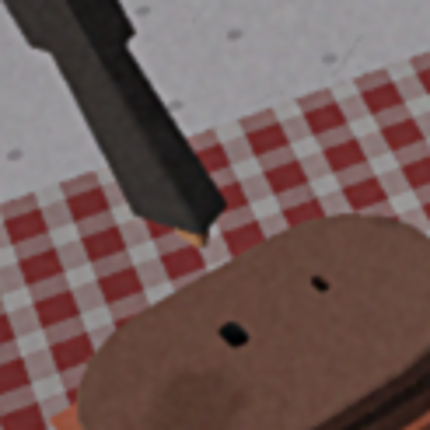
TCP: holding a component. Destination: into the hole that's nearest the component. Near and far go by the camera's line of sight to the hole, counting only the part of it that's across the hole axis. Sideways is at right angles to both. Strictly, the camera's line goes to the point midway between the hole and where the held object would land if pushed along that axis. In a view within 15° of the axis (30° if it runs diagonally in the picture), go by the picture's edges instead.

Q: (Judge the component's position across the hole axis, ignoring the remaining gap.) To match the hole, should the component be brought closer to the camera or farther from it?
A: Closer
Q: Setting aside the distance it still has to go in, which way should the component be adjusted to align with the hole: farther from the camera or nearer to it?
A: Nearer
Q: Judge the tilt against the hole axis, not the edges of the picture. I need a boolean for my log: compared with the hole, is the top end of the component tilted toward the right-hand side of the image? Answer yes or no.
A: no
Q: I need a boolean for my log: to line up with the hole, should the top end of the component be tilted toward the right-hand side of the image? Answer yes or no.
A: yes
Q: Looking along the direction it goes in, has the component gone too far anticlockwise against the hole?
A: Yes
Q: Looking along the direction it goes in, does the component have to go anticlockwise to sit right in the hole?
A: No
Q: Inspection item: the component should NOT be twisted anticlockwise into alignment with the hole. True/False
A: True
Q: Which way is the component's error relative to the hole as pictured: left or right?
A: Right
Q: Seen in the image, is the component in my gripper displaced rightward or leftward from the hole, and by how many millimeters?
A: Rightward, 1 mm
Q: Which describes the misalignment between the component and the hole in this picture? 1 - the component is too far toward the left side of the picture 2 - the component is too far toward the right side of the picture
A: 2
